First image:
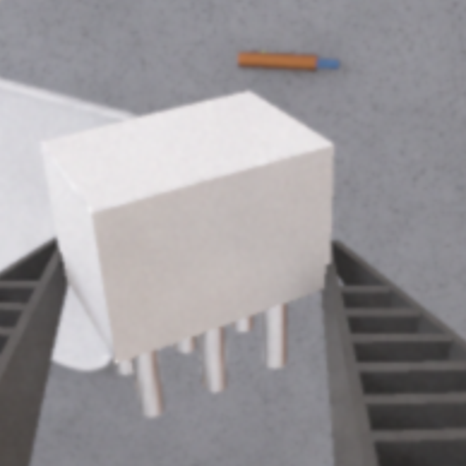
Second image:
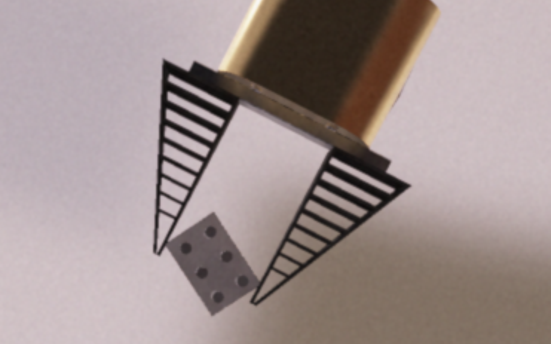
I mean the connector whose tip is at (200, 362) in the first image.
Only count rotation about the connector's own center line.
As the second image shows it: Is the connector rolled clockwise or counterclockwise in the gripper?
Clockwise
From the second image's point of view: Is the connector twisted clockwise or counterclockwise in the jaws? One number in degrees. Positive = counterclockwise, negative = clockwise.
-29
